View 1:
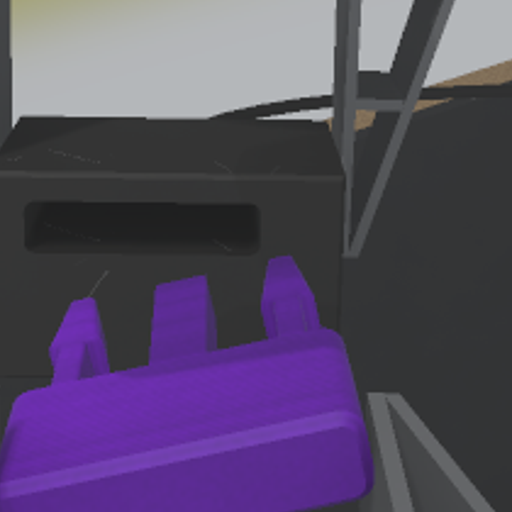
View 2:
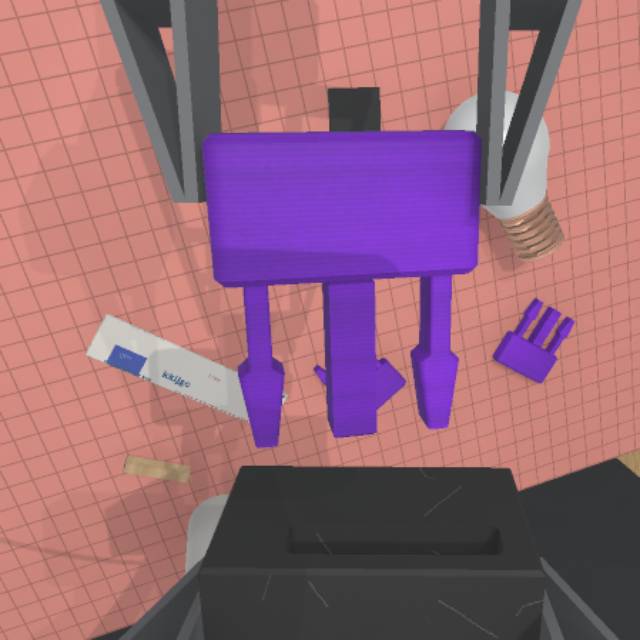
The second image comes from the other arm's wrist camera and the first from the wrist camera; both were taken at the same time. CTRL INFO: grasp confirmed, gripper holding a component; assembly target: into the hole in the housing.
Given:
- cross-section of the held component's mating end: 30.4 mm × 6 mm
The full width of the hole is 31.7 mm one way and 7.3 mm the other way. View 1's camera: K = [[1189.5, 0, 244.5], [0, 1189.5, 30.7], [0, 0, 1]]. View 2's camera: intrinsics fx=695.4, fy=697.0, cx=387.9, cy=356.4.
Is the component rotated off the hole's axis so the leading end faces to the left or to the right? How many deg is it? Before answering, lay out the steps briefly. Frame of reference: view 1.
Leading end at [186, 300]
30 mm back along its center line: [182, 434]
If it were straight, that would be at [178, 429]
The difference has a component of 4.9 px to the right
At about 10.4 px/mm, that's 4.9 / 10.4 = 0.5 mm
Its tail end leans asin(0.5 / 30) = 1° that way, so its leading end points to the left
Answer: 1 degree left
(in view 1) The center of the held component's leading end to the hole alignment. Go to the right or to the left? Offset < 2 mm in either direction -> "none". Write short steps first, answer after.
Leading end at [186, 300], hole at [142, 228]
Gap along the axis ≈ 16.4 mm
Pushed straight in, it lands at [189, 250]
Its miss has a component of 48.8 px to the right
Scale that way ≈ 7.46 px/mm
Offset = 48.8 / 7.46 = 6.5 mm
Answer: Left
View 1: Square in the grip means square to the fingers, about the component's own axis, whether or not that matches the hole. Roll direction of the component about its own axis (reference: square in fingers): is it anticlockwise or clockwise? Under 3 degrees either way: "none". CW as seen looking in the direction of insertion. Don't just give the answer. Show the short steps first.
Across its leading end, its midline runs from [75, 324] to [296, 277]
Square in the fingers, that would run from [72, 299] to [298, 302]
So it's rolled about 14° anticlockwise
Answer: Anticlockwise
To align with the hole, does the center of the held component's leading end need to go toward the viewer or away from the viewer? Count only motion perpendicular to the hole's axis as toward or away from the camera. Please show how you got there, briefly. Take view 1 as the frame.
View 1: leading end at [186, 300], hole at [142, 228]
View 2: leading end at [351, 428], hole at [394, 539]
Let g be the gap along the axis, d the offset away from view 1's camera, and s the offset to the right in view 1
s ≈ 6.5 mm
In view 1 it looks 7.7 mm out along the axis: 0.35 g + 0.93 d - 0.05 s = 7.7
In view 2 it looks 15.1 mm out along the axis: 0.82 g + 0.57 d + 0.05 s = 15.1
Solving: g = 16.3 mm, d = 2.5 mm
Answer: Toward
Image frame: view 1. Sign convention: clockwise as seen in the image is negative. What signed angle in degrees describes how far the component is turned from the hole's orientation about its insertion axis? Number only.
13
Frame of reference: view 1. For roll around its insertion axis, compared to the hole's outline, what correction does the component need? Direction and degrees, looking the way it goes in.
Clockwise 13°
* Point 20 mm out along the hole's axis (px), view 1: [132, 288]
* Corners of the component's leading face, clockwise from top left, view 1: [69, 302], [291, 254], [301, 299], [81, 347]
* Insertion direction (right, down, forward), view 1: [-0.02, -0.19, 0.98]
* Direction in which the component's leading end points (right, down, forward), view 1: [-0.04, -0.21, 0.98]
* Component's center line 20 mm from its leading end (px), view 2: [348, 292]
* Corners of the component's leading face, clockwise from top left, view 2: [253, 429], [437, 411], [449, 427], [255, 448]
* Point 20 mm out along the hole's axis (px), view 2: [395, 415]
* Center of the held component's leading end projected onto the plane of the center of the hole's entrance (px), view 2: [352, 526]
